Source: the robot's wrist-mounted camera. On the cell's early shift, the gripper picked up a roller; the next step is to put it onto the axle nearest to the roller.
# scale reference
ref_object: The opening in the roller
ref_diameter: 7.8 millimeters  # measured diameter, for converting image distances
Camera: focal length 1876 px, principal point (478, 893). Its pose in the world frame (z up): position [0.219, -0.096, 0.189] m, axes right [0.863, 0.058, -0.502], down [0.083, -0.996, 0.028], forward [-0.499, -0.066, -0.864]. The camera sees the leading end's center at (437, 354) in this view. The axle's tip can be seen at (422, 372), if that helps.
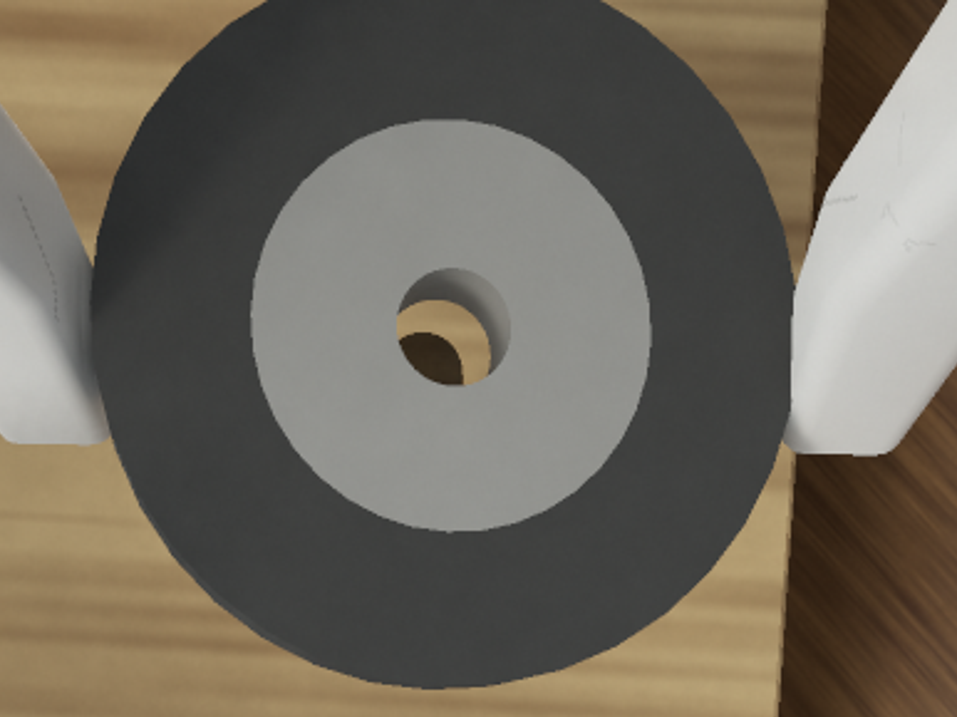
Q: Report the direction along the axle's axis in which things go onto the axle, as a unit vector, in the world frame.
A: [-0.49, 0.00, -0.87]

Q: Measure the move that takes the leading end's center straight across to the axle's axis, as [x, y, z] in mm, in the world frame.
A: [-1.1, -0.3, 0.6]

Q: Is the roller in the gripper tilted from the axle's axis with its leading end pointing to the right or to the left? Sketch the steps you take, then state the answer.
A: Leading end at (437, 354)
10 mm back along its center line: (455, 324)
If it were straight, that would be at (431, 322)
The difference has a component of 24.1 px to the right
At about 14.86 px/mm, that's 24.1 / 14.86 = 1.6 mm
Its rear end leans asin(1.6 / 10) = 9° that way, so its leading end points to the left
Answer: left

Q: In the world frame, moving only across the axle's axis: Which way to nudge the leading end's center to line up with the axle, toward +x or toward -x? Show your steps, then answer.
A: Move to the right ≈ -1.3 mm, along [0.87, 0.06, -0.49]
Move toward the bottom of the picture ≈ 0.3 mm, along [0.05, -1.00, -0.03]
x: -1.3 × 0.87 + 0.3 × 0.05 = -1.1 mm
Answer: -x
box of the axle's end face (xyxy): [383, 332, 462, 412]
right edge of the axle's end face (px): (462, 372)
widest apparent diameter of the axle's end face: 81 px
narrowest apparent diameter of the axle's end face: 79 px
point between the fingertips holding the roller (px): (448, 384)
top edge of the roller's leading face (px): (437, 10)
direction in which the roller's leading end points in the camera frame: [-0.15, -0.08, 0.99]

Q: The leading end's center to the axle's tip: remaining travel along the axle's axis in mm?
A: Can't tell exactly from nearly end-on: probably 0 to 12 mm. A side view would settle it.
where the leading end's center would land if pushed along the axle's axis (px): (439, 369)
